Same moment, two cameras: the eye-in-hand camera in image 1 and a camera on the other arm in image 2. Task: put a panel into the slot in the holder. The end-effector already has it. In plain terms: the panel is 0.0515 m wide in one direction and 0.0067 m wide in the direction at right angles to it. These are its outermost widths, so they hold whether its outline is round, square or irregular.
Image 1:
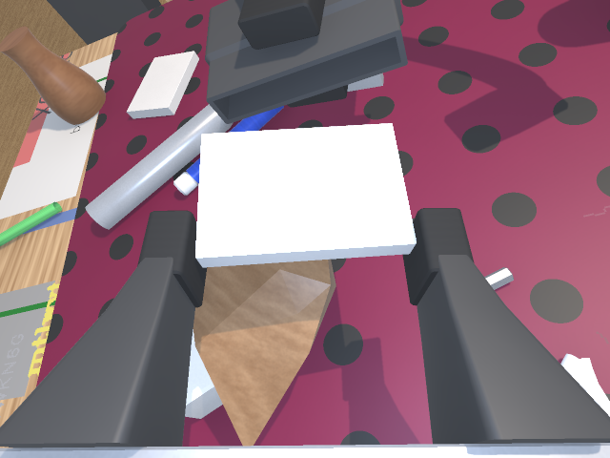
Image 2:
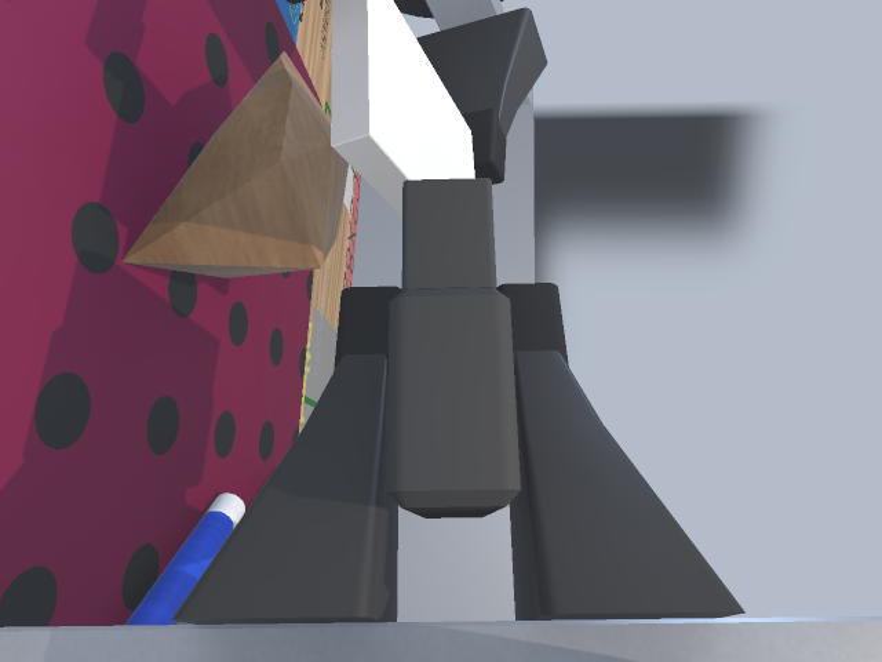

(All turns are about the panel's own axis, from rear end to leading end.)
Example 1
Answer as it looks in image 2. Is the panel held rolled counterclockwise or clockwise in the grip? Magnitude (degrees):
counterclockwise, 0.2°
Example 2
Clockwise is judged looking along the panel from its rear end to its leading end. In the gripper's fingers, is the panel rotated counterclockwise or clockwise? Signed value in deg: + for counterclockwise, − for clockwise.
-0.2
